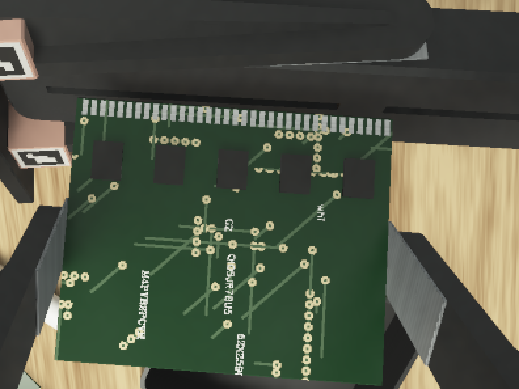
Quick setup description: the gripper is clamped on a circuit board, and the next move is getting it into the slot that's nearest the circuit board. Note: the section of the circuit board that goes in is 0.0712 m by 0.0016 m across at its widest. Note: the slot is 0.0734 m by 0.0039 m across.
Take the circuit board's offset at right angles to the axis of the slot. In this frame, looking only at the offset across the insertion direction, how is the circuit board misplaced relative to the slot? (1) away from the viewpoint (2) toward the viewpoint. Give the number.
2
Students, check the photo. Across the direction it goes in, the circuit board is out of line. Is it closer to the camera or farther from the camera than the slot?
Closer
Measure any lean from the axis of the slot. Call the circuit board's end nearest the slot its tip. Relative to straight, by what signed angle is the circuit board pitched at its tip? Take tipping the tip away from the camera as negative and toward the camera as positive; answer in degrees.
+7°
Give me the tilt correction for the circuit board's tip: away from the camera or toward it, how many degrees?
Away from the camera, 7°
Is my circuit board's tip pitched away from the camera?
No.
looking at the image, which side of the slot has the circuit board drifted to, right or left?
right
